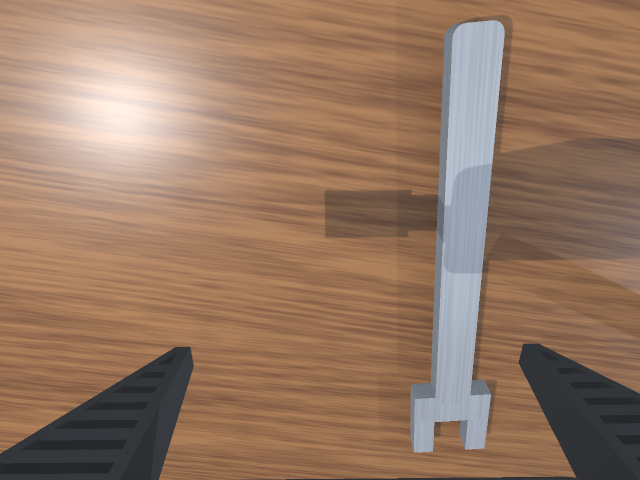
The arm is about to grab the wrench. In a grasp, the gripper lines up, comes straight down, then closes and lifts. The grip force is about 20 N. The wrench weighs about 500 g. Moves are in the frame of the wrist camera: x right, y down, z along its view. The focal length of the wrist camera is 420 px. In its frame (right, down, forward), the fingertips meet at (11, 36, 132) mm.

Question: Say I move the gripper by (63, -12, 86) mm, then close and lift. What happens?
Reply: It's held firmly, and lifts cleanly.

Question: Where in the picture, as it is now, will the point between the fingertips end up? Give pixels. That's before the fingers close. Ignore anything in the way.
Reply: (464, 286)

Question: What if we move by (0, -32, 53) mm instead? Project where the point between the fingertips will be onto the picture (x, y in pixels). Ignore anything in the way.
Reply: (346, 248)

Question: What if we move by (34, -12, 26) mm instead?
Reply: (441, 305)

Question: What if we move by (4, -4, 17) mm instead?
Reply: (363, 329)

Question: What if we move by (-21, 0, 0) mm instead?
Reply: (291, 354)
